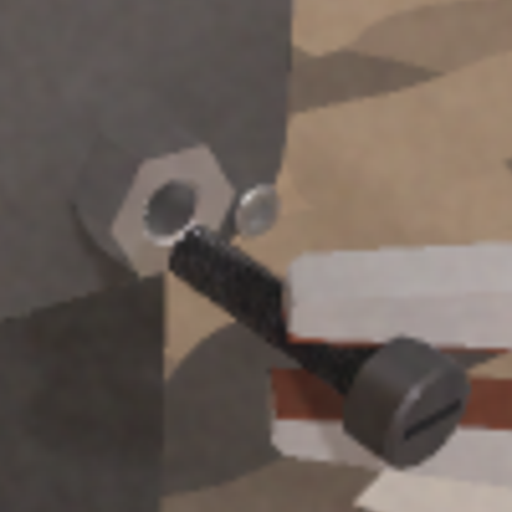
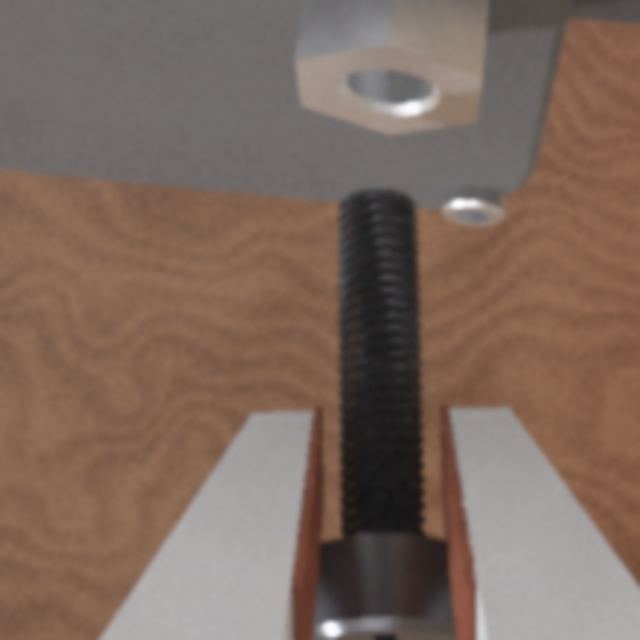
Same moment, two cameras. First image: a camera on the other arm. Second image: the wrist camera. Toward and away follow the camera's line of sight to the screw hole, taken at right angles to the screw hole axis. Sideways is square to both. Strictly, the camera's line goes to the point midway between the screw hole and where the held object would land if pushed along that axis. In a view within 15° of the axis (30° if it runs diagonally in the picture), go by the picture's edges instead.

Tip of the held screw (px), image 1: (188, 250)
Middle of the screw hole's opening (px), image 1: (173, 211)
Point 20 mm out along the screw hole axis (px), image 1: (290, 294)
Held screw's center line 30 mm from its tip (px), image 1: (409, 404)
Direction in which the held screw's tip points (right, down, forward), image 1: [-0.65, -0.50, 0.57]
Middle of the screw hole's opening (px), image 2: (388, 92)
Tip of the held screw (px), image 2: (377, 206)
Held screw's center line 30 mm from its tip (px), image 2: (384, 606)
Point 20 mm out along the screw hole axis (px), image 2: (359, 354)
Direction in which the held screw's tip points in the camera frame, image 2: [-0.03, -0.90, 0.44]
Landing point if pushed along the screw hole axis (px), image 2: (388, 111)
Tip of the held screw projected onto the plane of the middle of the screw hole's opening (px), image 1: (146, 219)

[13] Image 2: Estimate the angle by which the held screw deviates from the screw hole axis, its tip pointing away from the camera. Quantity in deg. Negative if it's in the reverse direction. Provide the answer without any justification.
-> 9

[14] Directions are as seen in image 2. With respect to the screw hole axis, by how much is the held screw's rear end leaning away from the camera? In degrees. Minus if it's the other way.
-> -9

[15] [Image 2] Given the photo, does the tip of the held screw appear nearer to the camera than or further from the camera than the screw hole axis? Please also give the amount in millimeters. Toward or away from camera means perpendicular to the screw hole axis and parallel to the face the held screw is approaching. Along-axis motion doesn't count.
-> Further, 3.4 mm

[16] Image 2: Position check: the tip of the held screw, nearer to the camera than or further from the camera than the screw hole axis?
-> Further

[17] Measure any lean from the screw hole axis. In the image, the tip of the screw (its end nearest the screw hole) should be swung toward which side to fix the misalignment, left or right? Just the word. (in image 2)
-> right

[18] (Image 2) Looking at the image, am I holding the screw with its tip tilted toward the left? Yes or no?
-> Yes

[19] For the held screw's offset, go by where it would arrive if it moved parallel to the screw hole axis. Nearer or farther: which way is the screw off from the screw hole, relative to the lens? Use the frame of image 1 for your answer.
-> Nearer

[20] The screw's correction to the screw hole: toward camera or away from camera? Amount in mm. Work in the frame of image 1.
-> Away from camera, 2.5 mm.
